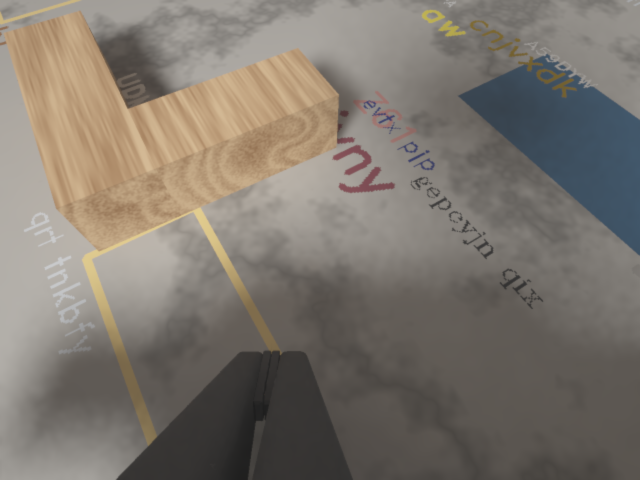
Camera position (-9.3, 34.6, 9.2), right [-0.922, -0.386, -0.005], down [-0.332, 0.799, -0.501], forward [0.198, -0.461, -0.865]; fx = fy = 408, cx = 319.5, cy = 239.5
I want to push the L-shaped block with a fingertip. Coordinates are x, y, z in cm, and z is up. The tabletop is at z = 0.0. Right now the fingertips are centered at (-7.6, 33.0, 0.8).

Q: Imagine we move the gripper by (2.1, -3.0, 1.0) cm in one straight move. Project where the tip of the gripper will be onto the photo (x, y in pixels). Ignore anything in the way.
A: (244, 187)

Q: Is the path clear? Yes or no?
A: Yes

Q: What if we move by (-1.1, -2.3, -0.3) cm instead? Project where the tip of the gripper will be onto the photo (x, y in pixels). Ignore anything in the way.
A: (360, 288)

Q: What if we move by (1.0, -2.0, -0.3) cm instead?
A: (271, 267)

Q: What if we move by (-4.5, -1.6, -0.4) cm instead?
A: (501, 376)

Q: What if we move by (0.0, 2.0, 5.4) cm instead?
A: (57, 433)

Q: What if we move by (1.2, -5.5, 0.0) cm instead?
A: (322, 151)

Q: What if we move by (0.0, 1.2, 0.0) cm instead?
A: (244, 418)

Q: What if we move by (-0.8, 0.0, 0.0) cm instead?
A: (309, 374)
